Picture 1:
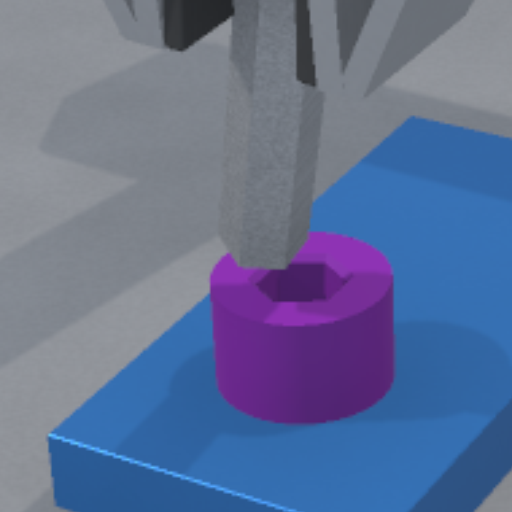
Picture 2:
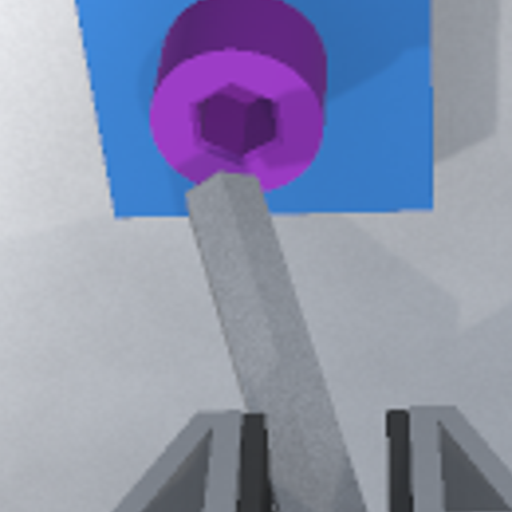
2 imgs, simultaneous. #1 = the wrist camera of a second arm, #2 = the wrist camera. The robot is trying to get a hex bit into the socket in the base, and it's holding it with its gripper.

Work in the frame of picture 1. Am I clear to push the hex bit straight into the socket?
No. Swing the hex bit's back end 5 degrees left and 24 degrees to the far side, pivoting on its tip. Move the hex bit 3 mm right and 3 mm to the far side. Then push it straight in.
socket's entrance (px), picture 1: [300, 277]
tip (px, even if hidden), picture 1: [262, 240]
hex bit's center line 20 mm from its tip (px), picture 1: [274, 106]
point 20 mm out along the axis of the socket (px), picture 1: [292, 92]
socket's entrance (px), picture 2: [236, 124]
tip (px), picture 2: [221, 193]
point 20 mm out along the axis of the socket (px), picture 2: [220, 248]
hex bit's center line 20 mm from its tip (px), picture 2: [272, 356]
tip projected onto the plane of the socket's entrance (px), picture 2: [226, 158]
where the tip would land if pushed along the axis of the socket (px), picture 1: [265, 293]
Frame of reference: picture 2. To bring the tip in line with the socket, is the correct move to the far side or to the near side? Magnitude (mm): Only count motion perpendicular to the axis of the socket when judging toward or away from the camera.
near side, 4 mm
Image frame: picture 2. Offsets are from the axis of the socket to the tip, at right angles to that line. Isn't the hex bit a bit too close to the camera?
No
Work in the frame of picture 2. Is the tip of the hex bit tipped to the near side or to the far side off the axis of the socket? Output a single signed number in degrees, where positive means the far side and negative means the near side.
-14
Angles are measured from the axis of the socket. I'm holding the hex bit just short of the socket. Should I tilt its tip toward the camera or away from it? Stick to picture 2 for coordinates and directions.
Away from the camera.
